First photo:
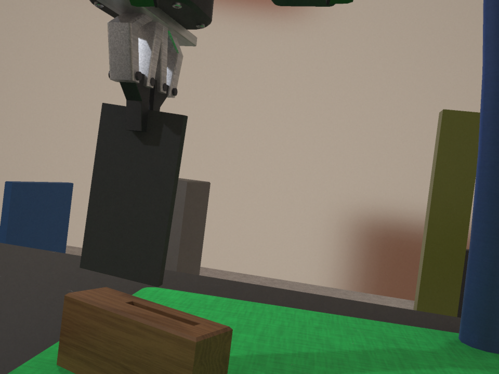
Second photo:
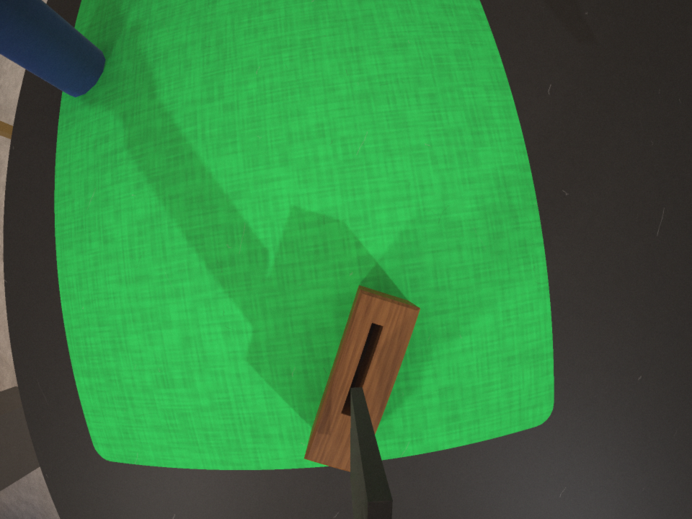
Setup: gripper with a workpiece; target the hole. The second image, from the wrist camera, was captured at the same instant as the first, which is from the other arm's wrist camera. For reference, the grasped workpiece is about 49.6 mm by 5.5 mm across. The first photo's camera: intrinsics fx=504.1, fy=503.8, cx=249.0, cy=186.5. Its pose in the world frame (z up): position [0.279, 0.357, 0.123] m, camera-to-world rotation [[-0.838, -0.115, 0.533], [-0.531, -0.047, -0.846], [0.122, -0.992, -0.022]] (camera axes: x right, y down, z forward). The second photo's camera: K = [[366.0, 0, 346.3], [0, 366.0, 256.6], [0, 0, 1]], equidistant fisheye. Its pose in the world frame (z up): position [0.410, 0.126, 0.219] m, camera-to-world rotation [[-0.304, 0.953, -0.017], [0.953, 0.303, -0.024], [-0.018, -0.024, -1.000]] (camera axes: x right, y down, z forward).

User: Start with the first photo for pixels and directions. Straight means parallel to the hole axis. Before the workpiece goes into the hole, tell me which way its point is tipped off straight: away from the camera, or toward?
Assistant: Away
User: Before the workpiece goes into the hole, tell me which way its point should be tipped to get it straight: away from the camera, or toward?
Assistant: Toward
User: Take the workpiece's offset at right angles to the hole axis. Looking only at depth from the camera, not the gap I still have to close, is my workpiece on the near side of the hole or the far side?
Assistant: It's on the far side.
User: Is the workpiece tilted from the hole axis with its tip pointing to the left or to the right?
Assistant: left
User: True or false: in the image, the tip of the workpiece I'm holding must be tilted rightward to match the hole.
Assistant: True
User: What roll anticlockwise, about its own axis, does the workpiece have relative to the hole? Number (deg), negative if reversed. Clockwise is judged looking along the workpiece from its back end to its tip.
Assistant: +18
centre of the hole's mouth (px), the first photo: (161,312)
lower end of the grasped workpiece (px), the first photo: (120,276)
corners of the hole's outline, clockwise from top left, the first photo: (125,302), (132,301), (200,323), (193,325)
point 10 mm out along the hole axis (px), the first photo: (163,294)
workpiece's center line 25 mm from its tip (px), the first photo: (126,233)
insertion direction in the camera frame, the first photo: [-0.12, 0.99, 0.02]
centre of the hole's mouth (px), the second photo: (361,371)
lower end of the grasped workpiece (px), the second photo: (356,435)
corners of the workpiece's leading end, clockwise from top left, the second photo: (350,387), (362,387), (361,479), (350,479)
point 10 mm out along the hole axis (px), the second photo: (362,377)
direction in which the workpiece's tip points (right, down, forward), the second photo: [-0.03, 0.08, 1.00]
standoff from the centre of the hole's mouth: 15 mm
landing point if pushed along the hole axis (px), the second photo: (356,423)
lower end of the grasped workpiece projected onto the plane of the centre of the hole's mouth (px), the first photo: (117,302)
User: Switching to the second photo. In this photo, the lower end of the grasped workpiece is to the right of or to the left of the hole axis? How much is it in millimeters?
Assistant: 4 mm left
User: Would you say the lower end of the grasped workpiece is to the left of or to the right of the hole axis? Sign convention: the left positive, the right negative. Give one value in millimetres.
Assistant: +4
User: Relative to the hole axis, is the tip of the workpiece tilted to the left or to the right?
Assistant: left
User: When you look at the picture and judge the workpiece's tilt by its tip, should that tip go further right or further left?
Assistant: The tip should go further right.
